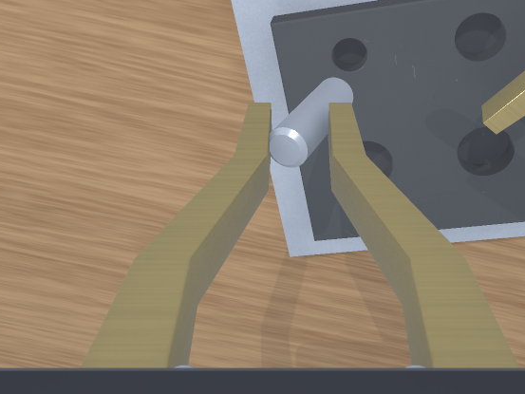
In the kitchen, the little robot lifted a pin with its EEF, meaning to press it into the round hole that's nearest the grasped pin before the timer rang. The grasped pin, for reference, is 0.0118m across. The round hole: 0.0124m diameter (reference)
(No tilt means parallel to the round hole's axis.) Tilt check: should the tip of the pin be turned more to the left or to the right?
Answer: left

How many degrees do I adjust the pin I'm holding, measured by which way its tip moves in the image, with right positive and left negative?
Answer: -18°

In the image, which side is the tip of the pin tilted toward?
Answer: Right

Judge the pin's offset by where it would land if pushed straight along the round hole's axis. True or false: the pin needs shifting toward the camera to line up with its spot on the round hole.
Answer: True

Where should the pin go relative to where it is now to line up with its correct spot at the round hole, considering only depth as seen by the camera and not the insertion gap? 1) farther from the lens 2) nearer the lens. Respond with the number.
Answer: 2

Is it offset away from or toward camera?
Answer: Away

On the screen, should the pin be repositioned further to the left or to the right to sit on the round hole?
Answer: It should be repositioned further to the right.

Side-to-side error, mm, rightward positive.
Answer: -4 mm
